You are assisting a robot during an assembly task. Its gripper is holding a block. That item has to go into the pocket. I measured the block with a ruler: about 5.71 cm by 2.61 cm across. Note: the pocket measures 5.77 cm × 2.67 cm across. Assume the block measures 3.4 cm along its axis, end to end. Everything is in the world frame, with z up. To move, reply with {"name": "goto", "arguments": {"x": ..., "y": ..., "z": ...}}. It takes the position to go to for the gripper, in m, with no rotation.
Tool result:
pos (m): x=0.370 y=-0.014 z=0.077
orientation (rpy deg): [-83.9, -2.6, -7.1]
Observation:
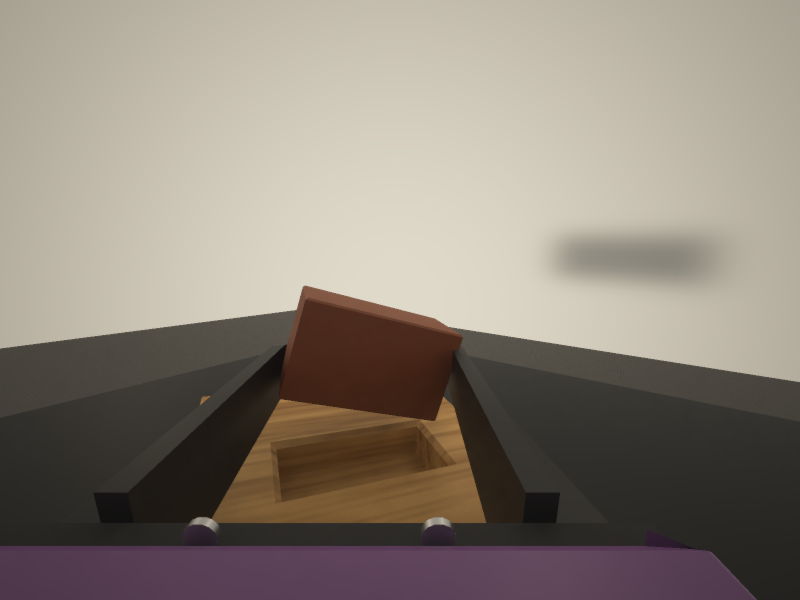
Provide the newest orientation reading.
[-83.9, -2.6, -7.1]
